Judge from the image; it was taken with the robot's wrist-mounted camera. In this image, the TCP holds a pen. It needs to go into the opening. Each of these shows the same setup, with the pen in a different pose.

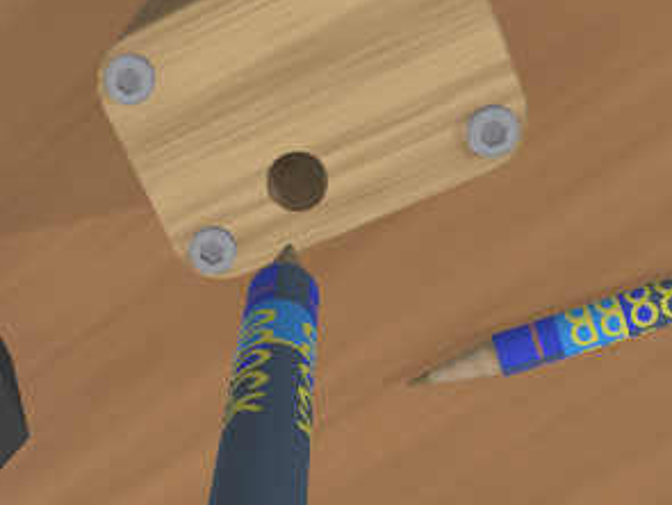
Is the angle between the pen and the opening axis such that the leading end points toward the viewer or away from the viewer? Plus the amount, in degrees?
0 deg
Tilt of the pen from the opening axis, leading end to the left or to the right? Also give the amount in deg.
0 deg
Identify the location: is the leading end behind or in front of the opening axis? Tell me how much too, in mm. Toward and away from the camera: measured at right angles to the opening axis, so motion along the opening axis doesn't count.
0.0 mm

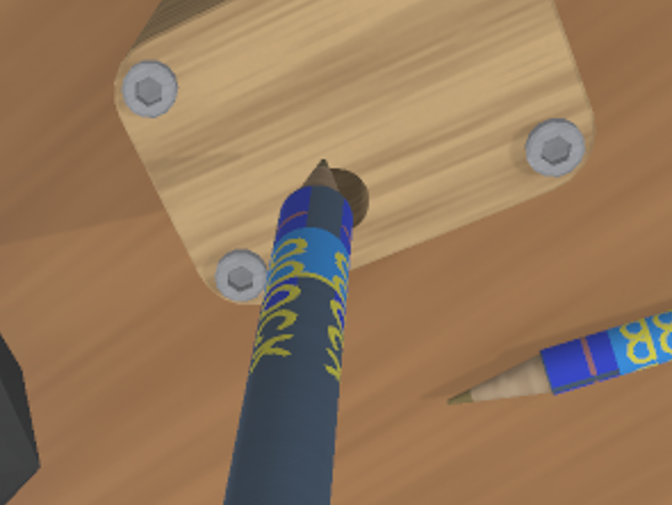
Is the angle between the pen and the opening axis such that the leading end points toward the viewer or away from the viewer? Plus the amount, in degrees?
3 deg toward
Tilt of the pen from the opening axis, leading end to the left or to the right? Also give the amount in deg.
1 deg right
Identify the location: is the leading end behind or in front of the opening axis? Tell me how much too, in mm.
8.1 mm in front

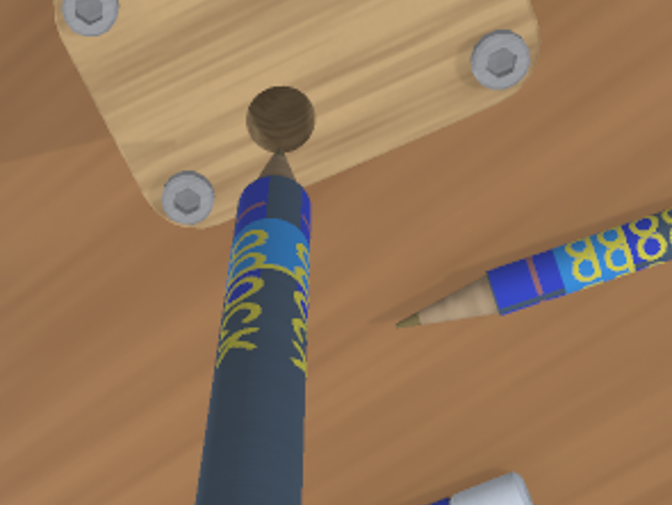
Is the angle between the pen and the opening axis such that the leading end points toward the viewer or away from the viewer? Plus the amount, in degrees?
2 deg toward
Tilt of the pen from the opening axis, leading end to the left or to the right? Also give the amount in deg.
1 deg right
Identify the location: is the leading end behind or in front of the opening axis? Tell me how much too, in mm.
0.1 mm in front

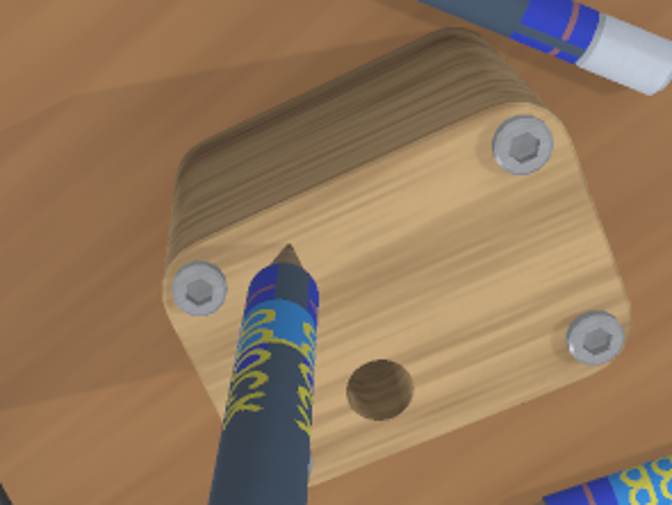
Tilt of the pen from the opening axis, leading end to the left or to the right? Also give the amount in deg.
5 deg right
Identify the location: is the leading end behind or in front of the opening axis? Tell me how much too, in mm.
22.1 mm in front

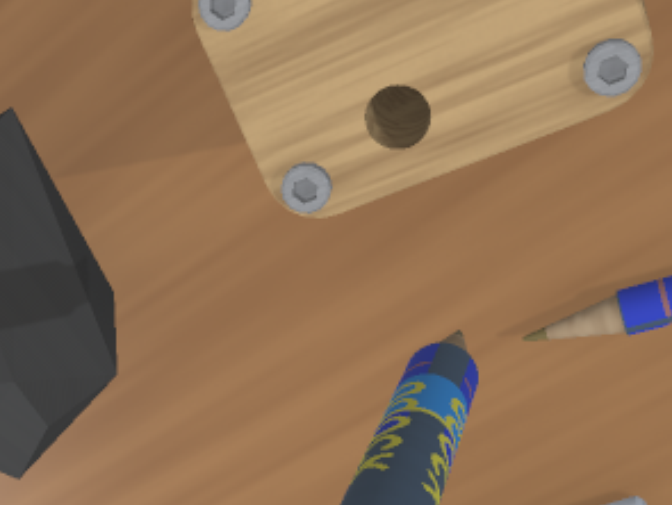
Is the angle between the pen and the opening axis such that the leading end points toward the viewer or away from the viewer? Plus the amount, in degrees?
7 deg away
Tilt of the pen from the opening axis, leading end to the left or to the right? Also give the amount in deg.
5 deg right
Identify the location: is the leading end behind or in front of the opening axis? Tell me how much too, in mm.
17.4 mm behind

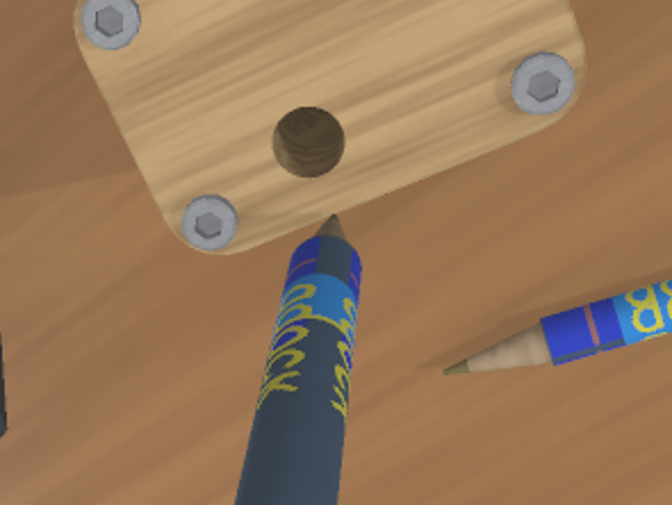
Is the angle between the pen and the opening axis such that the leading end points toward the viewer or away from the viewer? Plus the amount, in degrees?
0 deg
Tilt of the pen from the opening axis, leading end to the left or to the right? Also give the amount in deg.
0 deg
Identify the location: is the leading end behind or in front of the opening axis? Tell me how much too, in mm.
8.0 mm behind

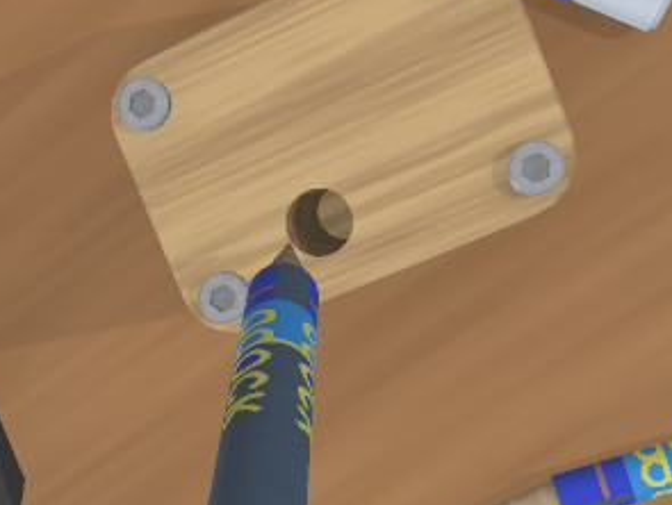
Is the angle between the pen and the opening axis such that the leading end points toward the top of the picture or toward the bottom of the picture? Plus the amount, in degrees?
15 deg up
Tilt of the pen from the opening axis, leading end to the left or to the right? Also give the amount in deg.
5 deg left
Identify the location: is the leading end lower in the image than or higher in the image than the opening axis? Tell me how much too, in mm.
2.5 mm lower

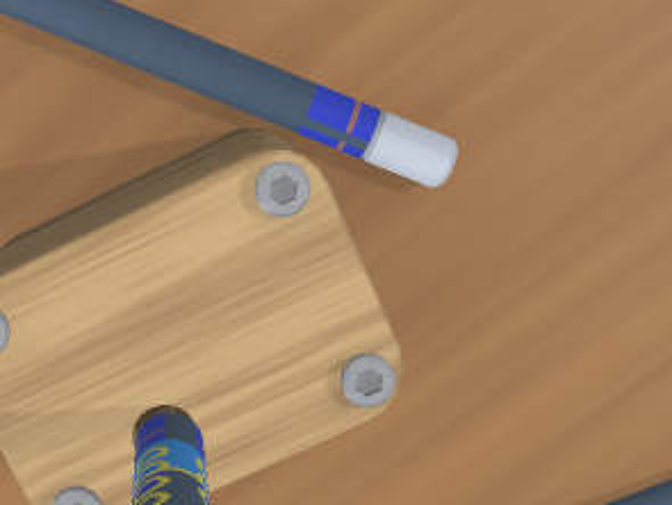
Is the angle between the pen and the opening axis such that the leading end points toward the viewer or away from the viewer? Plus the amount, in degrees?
0 deg
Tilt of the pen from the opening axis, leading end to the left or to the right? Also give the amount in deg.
0 deg
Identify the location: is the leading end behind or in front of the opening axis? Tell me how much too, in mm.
4.3 mm in front
